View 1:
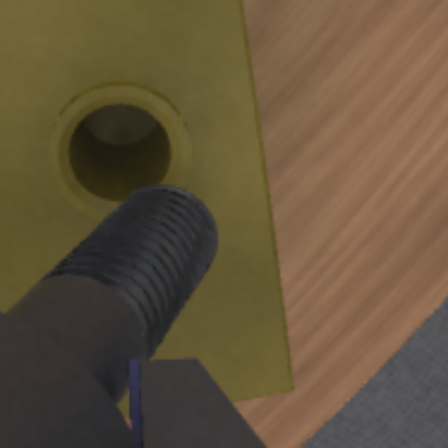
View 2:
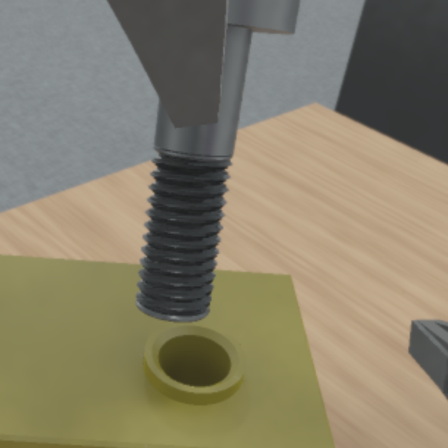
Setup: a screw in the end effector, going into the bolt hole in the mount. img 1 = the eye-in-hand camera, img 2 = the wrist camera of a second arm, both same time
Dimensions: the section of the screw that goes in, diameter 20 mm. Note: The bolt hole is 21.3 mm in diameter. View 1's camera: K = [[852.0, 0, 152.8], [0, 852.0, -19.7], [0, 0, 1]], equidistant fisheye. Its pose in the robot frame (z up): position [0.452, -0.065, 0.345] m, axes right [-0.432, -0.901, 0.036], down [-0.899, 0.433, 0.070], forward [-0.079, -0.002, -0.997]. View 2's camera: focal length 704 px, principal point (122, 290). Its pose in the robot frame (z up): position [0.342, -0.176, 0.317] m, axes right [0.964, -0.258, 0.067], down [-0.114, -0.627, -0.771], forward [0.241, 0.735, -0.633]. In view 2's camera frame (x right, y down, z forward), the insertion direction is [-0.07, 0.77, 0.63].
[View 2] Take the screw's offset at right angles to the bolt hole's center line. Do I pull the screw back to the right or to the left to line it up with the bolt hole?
right
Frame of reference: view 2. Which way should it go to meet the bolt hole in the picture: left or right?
Right
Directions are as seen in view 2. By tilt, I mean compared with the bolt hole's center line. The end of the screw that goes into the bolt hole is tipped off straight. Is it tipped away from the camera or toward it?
toward
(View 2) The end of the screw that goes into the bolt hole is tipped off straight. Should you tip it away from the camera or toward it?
away
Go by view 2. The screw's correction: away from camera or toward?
Away from the camera.
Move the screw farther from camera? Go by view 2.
Yes
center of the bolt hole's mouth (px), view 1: (119, 156)
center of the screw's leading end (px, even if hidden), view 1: (167, 233)
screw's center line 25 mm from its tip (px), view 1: (120, 290)
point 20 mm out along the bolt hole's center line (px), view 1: (119, 185)
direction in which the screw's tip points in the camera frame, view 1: [0.31, -0.09, 0.95]
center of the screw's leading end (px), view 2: (172, 309)
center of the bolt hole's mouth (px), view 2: (195, 354)
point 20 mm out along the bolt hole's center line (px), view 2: (205, 302)
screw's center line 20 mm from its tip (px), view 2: (182, 234)
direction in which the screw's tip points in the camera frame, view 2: [-0.10, 0.94, 0.33]
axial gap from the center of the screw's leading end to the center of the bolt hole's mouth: 23 mm
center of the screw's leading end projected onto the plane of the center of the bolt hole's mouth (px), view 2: (162, 370)
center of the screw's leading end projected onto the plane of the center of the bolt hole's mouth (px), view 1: (162, 194)
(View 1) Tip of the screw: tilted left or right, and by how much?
Right by 20°
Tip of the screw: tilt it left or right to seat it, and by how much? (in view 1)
Left by 20°
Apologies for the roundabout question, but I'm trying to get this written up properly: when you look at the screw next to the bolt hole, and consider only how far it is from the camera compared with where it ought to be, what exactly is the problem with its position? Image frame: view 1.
It's too far from the camera
